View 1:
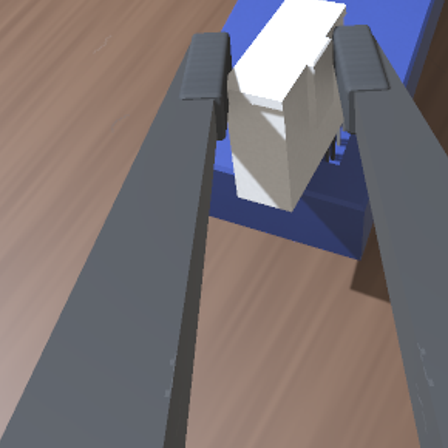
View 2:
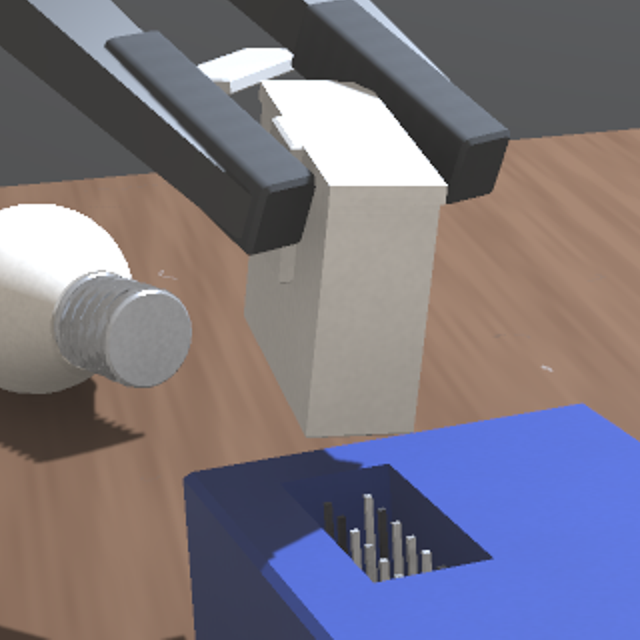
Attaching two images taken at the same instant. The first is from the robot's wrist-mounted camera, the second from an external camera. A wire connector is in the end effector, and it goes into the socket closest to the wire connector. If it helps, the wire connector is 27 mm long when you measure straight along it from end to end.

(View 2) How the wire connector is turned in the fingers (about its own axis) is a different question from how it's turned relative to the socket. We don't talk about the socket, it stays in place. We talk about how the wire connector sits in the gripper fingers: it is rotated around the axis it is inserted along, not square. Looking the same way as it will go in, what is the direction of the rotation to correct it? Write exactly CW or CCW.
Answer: CCW
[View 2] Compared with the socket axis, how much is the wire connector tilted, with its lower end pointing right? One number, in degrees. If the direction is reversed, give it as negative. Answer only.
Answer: -9
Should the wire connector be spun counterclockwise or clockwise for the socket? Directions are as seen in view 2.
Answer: Counterclockwise
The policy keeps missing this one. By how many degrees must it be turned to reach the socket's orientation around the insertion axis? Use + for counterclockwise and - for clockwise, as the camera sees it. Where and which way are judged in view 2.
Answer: 4°
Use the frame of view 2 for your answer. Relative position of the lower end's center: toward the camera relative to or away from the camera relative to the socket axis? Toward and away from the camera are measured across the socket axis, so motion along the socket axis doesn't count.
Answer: Away
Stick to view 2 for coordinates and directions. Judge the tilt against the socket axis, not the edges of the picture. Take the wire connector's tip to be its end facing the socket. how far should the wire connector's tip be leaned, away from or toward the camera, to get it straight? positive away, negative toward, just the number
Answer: -8°
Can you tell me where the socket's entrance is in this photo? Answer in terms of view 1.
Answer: x=332, y=105
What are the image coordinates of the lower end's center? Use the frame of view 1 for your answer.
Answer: x=294, y=155
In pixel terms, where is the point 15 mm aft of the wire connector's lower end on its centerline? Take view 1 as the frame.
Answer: x=290, y=95
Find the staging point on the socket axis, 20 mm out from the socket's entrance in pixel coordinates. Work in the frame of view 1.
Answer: x=334, y=42
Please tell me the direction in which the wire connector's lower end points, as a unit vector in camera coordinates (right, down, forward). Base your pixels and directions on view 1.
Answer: [0.08, 0.79, 0.61]
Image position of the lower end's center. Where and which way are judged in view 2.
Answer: x=324, y=373
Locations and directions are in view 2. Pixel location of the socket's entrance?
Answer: x=381, y=519
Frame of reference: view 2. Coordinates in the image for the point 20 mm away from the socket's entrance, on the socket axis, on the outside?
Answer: x=370, y=318
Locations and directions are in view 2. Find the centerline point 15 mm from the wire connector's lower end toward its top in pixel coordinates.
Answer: x=338, y=239
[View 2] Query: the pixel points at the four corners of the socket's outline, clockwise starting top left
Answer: x=279, y=483, x=388, y=463, x=494, y=558, x=373, y=583
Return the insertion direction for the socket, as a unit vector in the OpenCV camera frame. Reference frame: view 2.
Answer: [0.04, 0.98, 0.21]
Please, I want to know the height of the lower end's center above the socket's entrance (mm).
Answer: 8.5
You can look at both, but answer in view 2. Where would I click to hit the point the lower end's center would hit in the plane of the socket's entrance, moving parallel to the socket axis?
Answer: x=329, y=452
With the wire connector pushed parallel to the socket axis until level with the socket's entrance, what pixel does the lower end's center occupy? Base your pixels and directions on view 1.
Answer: x=295, y=180
